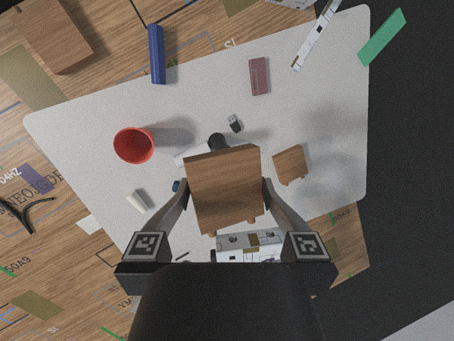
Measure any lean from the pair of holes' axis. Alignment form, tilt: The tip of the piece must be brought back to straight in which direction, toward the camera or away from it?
The tip must be brought back 6° away from the camera.

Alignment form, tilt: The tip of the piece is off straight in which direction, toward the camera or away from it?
The tip is off straight by 6° toward the camera.

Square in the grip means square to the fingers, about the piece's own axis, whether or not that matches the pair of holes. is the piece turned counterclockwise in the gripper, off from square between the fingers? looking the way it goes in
yes

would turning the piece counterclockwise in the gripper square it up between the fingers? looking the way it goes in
no

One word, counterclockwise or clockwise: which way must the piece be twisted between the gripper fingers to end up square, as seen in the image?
clockwise

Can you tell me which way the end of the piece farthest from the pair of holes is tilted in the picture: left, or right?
Left

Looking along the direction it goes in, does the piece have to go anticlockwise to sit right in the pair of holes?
No

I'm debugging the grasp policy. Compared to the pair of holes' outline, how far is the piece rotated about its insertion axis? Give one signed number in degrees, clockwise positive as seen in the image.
-13°

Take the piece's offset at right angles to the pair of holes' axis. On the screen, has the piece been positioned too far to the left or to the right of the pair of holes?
It has been positioned too far to the left.

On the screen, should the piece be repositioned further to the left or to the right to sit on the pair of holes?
It should be repositioned further to the right.

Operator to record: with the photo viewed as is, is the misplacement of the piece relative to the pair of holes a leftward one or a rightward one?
Leftward

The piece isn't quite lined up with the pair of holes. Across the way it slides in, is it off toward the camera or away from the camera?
toward
